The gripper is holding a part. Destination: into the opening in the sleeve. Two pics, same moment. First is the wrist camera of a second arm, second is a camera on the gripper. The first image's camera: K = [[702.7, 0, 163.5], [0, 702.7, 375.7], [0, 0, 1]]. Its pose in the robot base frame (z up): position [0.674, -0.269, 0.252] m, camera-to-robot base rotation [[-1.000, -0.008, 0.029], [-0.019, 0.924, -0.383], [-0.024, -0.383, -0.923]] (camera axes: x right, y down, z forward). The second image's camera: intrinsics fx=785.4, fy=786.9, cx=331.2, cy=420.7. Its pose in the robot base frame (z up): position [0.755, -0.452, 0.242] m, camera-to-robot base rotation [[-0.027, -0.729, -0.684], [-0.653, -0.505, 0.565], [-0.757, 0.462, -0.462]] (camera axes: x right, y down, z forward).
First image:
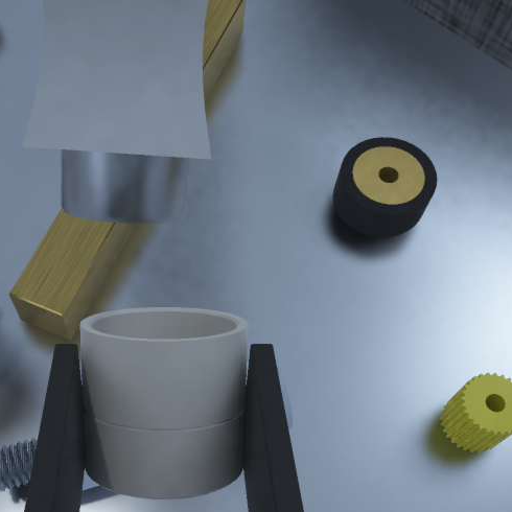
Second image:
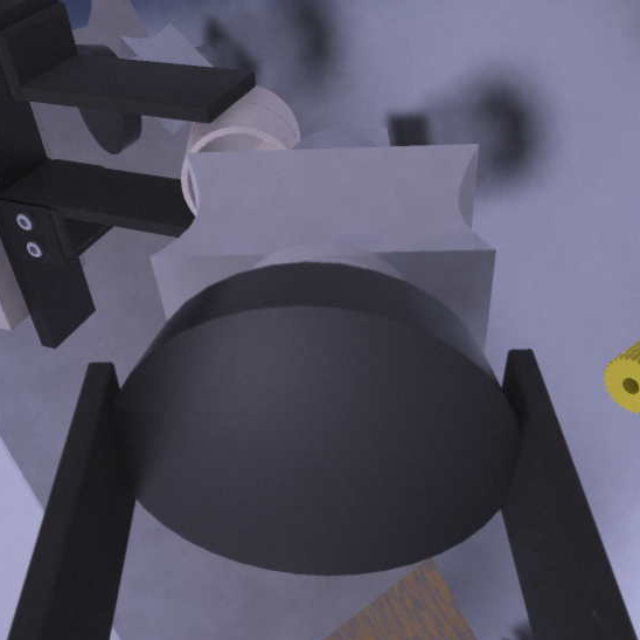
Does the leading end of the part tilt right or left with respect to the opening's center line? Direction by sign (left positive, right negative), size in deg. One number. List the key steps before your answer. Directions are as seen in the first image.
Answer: Leading end at (123, 213)
30 mm back along its center line: (131, 24)
If it were straight, that would be at (120, 26)
The difference has a component of 11.3 px right
At about 6.15 px/mm, that's 11.3 / 6.15 = 1.8 mm
Its rear end leans asin(1.8 / 30) = 3° that way, so its leading end points left
=> 3
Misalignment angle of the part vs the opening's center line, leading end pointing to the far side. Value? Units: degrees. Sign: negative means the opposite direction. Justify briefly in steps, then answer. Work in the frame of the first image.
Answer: If it were straight, the part would be seen about 87° from end-on
It's seen about 82° from end-on
Its rear end leans 87 - 82 = 5° to the near side, so its leading end points to the far side
=> 5
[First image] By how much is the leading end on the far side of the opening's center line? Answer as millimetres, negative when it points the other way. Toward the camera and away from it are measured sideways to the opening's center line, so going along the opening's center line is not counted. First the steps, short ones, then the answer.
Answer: The first image: leading end at (123, 213), opening at (164, 322)
The second image: leading end at (337, 180), opening at (241, 185)
Let g be the gap along the axis, d the offset away from the first image's camera, and s the offset to the right in the first image
s ≈ -6.5 mm
In the first image it looks 19.1 mm out along the axis: 0.98 g + 0.2 d + 0.01 s = 19.1
In the second image it looks 18.3 mm across the axis (right is positive): 0.97 d + 0.25 s = 18.3
Solving: g = 15.4 mm, d = 20.5 mm
=> 20.5
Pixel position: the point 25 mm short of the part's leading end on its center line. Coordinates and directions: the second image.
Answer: (331, 255)
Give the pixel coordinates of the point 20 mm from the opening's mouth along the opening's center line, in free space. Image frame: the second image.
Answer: (237, 232)
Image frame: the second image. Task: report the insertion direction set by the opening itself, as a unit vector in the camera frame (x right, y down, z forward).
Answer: [-0.04, -0.68, 0.73]
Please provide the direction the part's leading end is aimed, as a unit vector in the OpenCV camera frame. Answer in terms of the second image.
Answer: [0.05, -0.73, 0.68]
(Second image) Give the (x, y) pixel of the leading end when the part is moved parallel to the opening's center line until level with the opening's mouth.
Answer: (333, 146)
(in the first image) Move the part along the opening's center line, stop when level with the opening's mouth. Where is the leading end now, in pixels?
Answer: (125, 299)
